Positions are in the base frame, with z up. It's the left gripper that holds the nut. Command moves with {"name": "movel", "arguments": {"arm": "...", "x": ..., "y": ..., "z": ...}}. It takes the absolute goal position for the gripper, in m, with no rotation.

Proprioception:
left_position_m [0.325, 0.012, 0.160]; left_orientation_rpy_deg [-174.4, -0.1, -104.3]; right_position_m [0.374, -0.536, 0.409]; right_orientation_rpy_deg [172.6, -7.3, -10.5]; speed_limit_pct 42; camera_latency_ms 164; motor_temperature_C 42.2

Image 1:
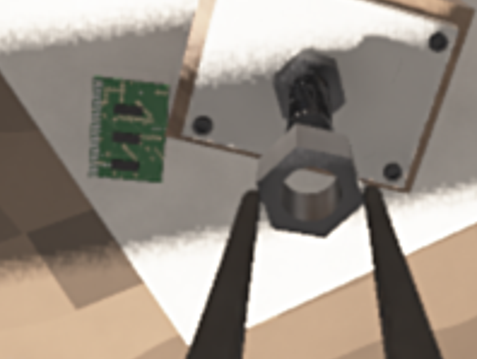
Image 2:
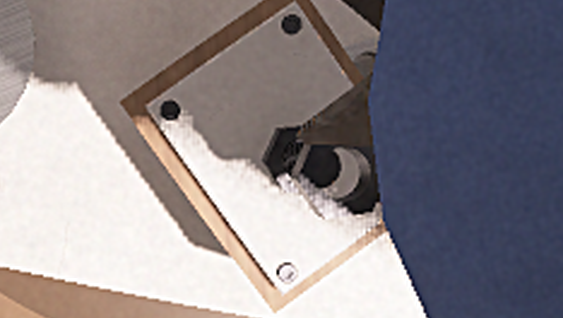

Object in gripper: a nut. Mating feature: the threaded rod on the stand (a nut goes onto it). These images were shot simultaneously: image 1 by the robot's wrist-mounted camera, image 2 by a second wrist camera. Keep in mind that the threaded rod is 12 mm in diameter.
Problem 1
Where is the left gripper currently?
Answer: [0.325, 0.012, 0.160]
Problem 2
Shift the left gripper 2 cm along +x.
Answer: {"name": "movel", "arguments": {"arm": "left", "x": 0.345, "y": 0.012, "z": 0.160}}
